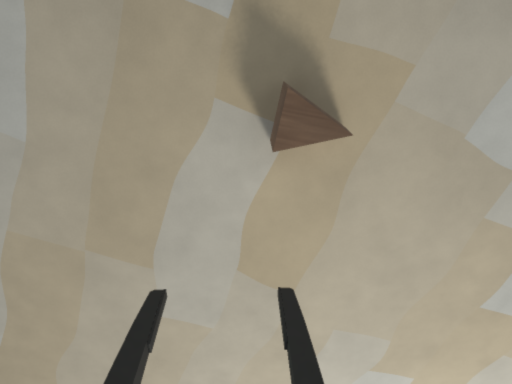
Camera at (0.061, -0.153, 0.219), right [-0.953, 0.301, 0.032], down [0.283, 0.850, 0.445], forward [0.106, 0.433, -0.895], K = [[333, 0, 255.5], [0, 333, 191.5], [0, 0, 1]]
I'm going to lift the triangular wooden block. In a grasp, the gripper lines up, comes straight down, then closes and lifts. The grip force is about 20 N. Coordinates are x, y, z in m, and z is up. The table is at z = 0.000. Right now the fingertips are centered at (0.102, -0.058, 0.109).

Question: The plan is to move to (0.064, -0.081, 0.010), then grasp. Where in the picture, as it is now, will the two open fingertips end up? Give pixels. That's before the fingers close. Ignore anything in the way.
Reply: (236, 144) and (309, 144)

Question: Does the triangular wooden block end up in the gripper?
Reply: No.

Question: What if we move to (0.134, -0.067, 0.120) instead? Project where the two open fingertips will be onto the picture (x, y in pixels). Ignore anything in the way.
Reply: (78, 315) and (198, 313)

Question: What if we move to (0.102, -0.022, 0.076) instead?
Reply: (204, 295) and (289, 294)

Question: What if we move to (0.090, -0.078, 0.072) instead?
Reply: (187, 204) and (283, 203)

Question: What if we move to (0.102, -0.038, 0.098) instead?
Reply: (187, 306) and (286, 304)

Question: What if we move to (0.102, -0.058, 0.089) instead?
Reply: (175, 263) and (273, 262)

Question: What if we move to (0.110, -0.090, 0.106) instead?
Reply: (114, 234) and (235, 233)
